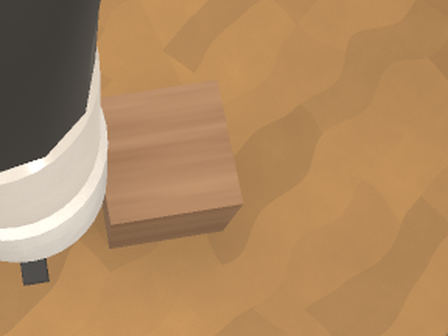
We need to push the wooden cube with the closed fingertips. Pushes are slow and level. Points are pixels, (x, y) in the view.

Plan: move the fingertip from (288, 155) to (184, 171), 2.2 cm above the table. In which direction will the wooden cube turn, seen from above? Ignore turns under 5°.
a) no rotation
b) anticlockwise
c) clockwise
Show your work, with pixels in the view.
In the view, it goes mostly left.
The center of mass is at (160, 169). Projected to the push's height, it's at (159, 174).
The push's line passes through the center of mass.
Pushing left, through the center of mass, slides it with almost no turn.
Answer: a
